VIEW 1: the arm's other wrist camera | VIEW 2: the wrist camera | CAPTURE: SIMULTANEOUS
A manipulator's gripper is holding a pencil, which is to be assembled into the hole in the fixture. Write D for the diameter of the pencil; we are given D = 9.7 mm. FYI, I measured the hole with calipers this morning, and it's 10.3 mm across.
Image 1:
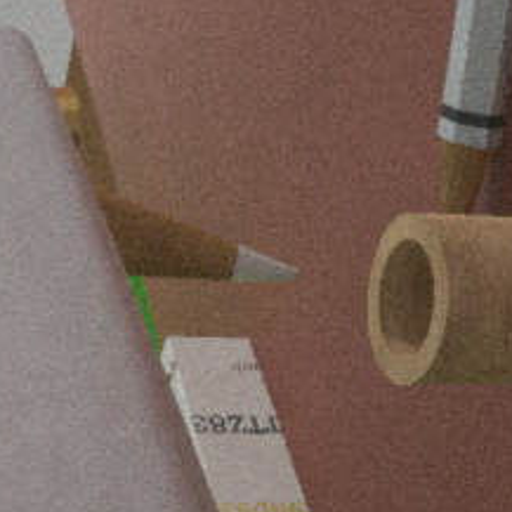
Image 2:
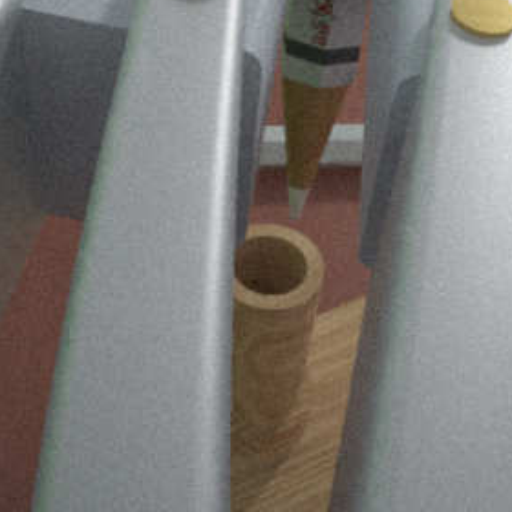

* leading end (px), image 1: [295, 275]
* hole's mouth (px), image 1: [405, 299]
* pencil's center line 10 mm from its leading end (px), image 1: [176, 249]
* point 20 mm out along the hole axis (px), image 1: [186, 292]
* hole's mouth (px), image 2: [269, 264]
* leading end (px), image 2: [294, 217]
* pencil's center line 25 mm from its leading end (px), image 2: [322, 37]
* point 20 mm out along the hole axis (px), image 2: [281, 166]
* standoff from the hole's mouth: 11 mm
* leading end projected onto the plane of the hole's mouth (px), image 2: [286, 270]
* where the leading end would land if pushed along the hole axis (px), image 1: [415, 278]
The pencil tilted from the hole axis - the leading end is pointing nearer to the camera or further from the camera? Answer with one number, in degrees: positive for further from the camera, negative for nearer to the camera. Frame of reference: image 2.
-17
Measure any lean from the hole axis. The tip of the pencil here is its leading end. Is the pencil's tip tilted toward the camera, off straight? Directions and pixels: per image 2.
Yes.
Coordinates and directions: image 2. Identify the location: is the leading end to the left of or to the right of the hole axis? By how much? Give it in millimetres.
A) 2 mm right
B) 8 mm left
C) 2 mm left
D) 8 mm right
A
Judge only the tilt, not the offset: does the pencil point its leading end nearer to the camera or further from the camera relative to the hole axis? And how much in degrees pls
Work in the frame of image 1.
nearer, 14°
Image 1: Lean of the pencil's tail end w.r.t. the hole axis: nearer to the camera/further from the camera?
further
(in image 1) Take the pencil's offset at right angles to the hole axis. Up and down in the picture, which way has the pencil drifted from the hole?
Up
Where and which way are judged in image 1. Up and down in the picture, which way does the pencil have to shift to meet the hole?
Down
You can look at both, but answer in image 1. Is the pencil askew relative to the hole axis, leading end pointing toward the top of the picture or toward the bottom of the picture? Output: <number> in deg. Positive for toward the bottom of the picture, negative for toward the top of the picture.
10
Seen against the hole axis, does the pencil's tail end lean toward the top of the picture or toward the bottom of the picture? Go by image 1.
up
